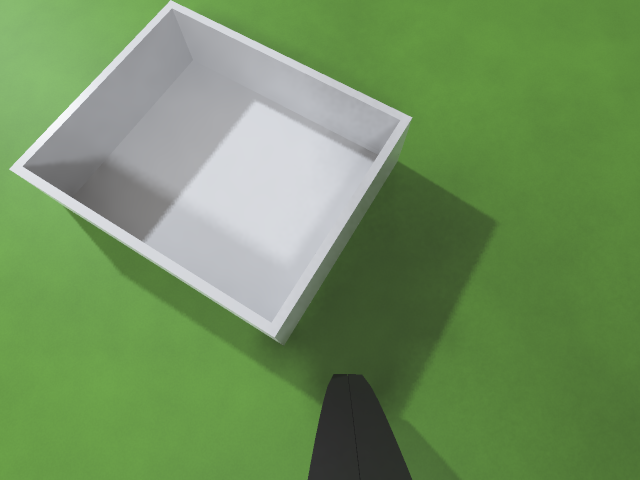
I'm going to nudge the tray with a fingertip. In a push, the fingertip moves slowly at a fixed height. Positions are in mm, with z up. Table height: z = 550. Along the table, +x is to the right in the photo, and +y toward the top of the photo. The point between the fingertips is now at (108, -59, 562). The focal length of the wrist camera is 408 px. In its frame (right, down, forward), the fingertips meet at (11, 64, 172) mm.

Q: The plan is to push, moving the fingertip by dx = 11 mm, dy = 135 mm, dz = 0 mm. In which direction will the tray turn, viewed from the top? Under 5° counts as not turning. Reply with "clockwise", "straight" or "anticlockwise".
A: anticlockwise
